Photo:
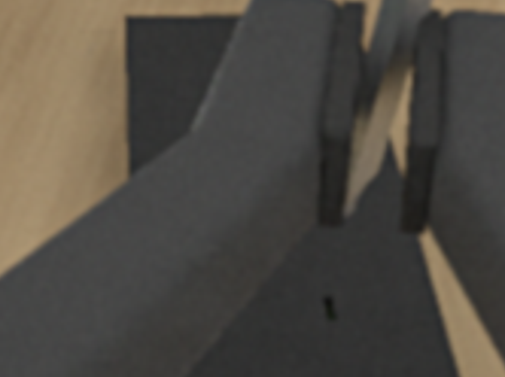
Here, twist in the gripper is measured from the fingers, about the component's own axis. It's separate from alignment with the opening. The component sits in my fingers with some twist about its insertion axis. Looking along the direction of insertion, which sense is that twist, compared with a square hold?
Clockwise
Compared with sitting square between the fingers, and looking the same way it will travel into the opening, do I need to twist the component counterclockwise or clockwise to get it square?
counterclockwise
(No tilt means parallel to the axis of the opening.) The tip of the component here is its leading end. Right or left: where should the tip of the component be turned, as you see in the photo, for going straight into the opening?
right
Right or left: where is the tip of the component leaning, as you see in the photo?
left
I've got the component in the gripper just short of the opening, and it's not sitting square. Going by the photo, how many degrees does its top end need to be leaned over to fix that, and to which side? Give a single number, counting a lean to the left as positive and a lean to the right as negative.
6°
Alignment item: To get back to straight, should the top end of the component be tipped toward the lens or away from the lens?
The top end should be tipped 8° away from the lens.
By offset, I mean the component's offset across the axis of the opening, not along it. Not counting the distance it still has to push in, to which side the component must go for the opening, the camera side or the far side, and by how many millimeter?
To the far side, 1.3 mm.
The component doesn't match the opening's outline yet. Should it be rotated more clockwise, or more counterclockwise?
It should be rotated more counterclockwise.
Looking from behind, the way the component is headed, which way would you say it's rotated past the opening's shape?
Clockwise.
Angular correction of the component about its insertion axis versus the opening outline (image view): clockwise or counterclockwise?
counterclockwise
